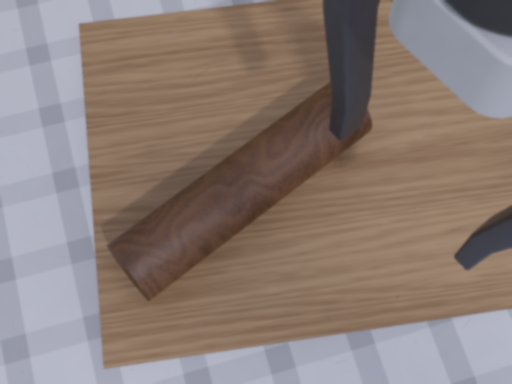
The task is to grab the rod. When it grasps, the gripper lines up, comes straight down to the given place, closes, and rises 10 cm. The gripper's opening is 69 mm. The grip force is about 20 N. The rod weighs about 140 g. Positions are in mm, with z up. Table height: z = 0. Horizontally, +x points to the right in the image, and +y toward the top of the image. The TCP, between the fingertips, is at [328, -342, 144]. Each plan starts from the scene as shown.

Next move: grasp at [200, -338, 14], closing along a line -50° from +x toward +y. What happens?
It's held firmly, and lifts cleanly.

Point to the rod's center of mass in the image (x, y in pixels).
[244, 186]

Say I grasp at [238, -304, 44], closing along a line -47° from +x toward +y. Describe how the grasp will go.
The fingers miss it, and close on air.

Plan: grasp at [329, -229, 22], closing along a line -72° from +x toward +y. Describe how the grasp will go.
It slips out as the fingers close.

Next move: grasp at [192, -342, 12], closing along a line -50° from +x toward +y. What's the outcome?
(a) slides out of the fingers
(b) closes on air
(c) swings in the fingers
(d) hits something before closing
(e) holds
e

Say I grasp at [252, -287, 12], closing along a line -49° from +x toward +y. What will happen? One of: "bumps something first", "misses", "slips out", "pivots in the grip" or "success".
success

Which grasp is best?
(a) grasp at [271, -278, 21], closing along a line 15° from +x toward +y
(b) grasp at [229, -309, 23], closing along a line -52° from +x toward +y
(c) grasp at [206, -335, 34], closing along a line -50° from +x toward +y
(b)

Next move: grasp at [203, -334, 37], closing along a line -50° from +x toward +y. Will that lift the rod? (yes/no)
no

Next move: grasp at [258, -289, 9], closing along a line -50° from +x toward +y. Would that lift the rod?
Yes

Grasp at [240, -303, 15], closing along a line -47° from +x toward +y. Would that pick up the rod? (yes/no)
yes
